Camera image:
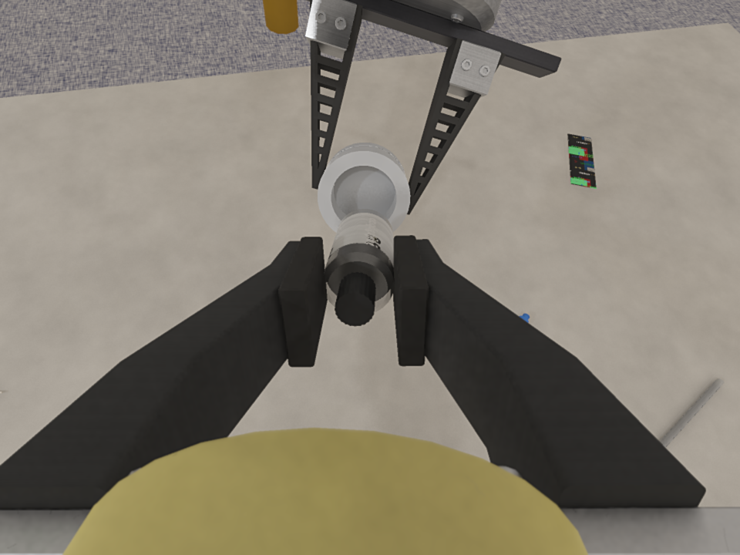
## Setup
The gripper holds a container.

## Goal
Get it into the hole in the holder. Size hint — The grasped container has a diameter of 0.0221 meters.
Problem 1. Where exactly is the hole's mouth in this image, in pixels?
(363, 198)
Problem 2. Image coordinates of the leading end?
(365, 234)
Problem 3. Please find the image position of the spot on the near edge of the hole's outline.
(365, 165)
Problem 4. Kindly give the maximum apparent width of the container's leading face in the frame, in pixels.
46 px
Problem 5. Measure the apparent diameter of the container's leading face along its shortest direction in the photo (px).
42 px
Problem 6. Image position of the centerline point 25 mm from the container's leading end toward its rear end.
(361, 261)
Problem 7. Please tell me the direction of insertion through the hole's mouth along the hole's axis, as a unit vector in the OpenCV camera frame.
[0.01, -0.46, 0.89]
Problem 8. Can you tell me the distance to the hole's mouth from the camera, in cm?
17.8 cm
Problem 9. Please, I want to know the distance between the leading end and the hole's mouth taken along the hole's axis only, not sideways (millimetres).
21.7 mm
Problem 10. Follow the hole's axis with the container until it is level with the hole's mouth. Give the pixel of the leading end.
(366, 216)
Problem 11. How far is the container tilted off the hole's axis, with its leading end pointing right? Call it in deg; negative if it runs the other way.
2
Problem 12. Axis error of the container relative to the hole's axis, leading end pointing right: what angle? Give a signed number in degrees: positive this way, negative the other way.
2
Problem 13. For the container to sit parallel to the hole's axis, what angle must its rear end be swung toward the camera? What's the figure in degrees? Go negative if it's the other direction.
1
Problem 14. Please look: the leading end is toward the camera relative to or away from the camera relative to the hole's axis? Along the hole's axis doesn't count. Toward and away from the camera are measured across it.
away
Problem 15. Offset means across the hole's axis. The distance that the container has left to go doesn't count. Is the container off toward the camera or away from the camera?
away from the camera
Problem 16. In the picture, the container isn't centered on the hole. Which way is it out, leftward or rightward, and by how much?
Rightward, 1.6 mm
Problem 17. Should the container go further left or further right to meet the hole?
left
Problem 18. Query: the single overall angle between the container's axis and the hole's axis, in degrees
2 degrees
